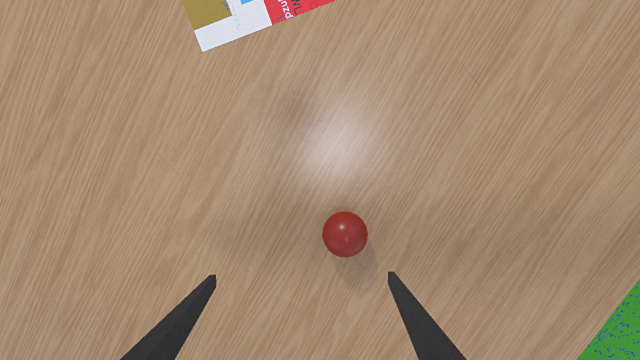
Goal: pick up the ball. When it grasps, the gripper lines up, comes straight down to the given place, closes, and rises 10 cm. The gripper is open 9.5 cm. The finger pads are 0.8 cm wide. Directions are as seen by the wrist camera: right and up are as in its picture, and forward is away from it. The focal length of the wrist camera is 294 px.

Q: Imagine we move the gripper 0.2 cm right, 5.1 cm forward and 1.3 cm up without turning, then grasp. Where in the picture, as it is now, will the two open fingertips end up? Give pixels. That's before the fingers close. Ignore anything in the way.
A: (243, 238) and (374, 235)

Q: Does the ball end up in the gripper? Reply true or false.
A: true

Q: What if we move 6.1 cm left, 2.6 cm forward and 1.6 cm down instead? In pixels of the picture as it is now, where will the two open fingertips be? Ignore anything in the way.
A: (135, 291) and (283, 288)

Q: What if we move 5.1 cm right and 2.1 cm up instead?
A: (308, 241) and (479, 238)

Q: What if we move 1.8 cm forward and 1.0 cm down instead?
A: (226, 286) and (381, 283)

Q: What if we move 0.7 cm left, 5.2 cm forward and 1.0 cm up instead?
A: (231, 241) and (361, 239)

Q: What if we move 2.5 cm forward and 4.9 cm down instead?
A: (230, 342) and (378, 340)
